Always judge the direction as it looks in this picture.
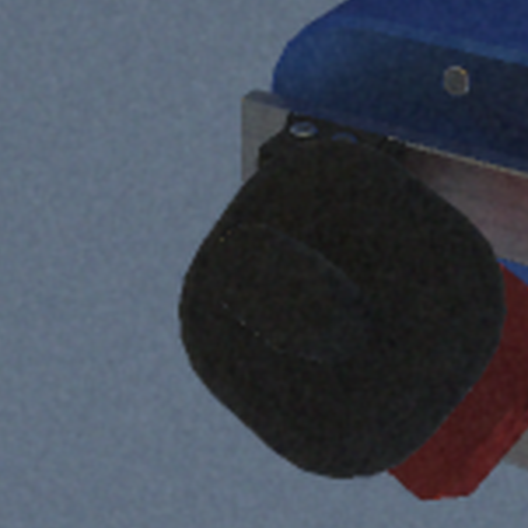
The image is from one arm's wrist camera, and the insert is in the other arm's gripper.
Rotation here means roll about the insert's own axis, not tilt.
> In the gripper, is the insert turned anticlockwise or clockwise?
clockwise

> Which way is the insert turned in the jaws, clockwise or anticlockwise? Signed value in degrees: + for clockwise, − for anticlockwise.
20
